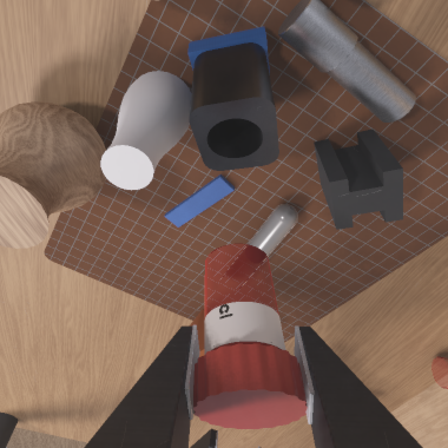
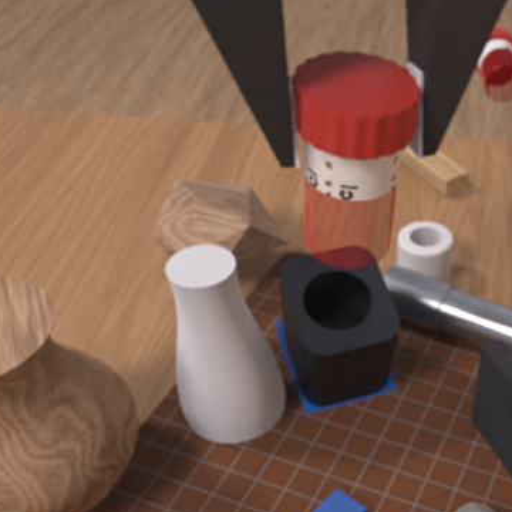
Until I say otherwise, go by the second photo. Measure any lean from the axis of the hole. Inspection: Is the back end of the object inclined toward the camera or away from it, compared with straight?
The back end is inclined 13° away from the camera.
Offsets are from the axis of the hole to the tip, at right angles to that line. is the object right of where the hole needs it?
yes
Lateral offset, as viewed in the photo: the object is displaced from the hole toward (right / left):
Right
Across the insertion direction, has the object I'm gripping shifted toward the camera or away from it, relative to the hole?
It has shifted toward the camera.
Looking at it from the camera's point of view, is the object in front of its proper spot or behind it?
front
